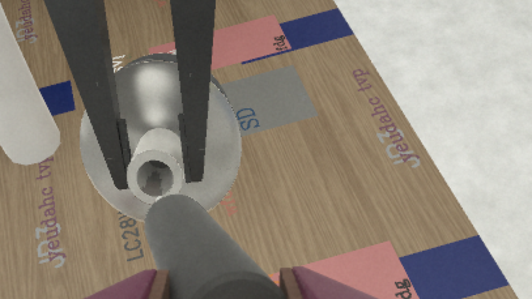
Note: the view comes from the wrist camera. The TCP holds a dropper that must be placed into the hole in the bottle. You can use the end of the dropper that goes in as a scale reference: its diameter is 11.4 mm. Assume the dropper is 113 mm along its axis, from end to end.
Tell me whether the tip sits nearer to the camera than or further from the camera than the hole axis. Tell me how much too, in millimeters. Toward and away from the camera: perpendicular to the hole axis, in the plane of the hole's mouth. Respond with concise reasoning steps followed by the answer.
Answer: Tip at [159, 199], hole at [154, 178]
Gap along the axis ≈ 8.2 mm
Pushed straight in, it lands at [160, 192]
Its miss has a component of 12.1 px further from the camera
Scale that way ≈ 2.74 px/mm
Offset = 12.1 / 2.74 = 4.4 mm
Answer: Further, 4.4 mm

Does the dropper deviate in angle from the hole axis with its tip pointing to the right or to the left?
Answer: Left

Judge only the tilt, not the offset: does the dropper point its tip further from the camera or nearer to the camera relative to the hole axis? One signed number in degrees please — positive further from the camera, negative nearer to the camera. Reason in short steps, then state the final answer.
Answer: Tip at [159, 199]
50 mm back along its center line: [180, 232]
If it were straight, that would be at [149, 255]
The difference has a component of 27.4 px nearer to the camera
At about 3.56 px/mm, that's 27.4 / 3.56 = 7.7 mm
Its rear end leans asin(7.7 / 50) = 9° that way, so its tip points further from the camera
Answer: 9

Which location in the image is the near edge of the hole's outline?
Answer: [158, 160]

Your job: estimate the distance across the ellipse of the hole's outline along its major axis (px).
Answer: 38 px

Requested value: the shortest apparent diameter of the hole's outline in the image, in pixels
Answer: 36 px

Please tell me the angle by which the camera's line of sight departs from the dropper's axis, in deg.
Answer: 11 degrees

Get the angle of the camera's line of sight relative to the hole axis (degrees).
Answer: 15 degrees
